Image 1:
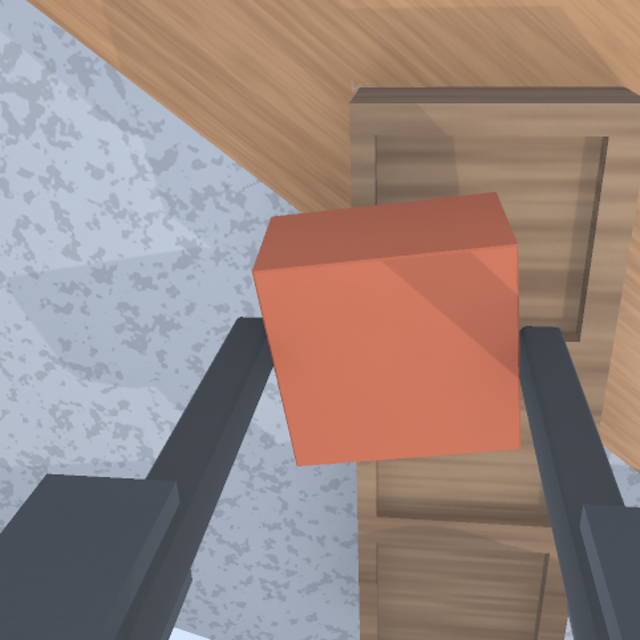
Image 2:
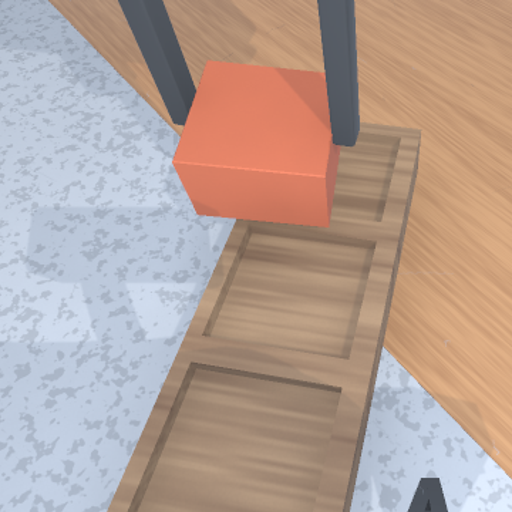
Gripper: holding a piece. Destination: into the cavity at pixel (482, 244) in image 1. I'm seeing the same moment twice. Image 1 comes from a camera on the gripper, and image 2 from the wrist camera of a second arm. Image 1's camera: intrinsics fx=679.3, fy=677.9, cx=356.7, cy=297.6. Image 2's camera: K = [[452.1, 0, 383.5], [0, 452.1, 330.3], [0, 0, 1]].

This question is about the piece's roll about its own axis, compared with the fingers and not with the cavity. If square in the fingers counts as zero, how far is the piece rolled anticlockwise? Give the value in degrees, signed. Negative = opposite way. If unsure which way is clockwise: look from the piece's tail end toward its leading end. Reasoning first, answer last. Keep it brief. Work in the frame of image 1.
Across its leading end, its midline runs from (291, 310) to (499, 290)
Square in the fingers, that would run from (289, 301) to (498, 300)
So it's rolled about 6° anticlockwise
=> 6
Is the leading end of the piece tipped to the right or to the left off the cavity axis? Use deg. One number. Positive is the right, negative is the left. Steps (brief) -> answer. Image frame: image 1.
Leading end at (393, 300)
20 mm back along its center line: (395, 347)
If it were straight, that would be at (388, 341)
The difference has a component of 6.3 px to the right
At about 4.75 px/mm, that's 6.3 / 4.75 = 1.3 mm
Its tail end leans asin(1.3 / 20) = 4° that way, so its leading end points to the left
=> -4
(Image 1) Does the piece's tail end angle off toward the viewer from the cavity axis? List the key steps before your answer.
Leading end at (393, 300)
20 mm back along its center line: (395, 347)
If it were straight, that would be at (388, 341)
The difference has a component of 6.6 px away from the viewer
At about 4.16 px/mm, that's 6.6 / 4.16 = 1.6 mm
Its tail end leans asin(1.6 / 20) = 5° that way, so its leading end points toward the viewer
=> no
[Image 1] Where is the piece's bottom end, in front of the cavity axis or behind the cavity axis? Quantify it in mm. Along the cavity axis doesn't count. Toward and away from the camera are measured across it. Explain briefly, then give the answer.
Image 1: leading end at (393, 300), cavity at (482, 244)
Image 2: leading end at (274, 171), cavity at (333, 169)
Let g be the gap along the axis, d the offset away from image 1's camera, and s the offset to the right in image 1
s ≈ -21.0 mm
In image 1 it looks 9.1 mm out along the axis: 0.36 g + 0.92 d + 0.17 s = 9.1
In image 2 it looks 0.9 mm out along the axis: 0.75 g - 0.64 d - 0.17 s = 0.9
Solving: g = 6.1 mm, d = 11.4 mm
=> behind, 11.4 mm
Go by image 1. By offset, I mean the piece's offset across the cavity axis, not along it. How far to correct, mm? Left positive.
-21.0 mm
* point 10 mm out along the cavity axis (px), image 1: (485, 260)
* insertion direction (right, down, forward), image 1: [0.10, -0.43, 0.90]
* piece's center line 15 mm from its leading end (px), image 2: (268, 142)
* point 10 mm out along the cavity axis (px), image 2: (330, 149)
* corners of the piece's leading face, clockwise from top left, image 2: (225, 121), (342, 133), (329, 228), (197, 215)
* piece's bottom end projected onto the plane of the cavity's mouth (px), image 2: (277, 183)
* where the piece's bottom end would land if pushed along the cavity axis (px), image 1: (394, 289)
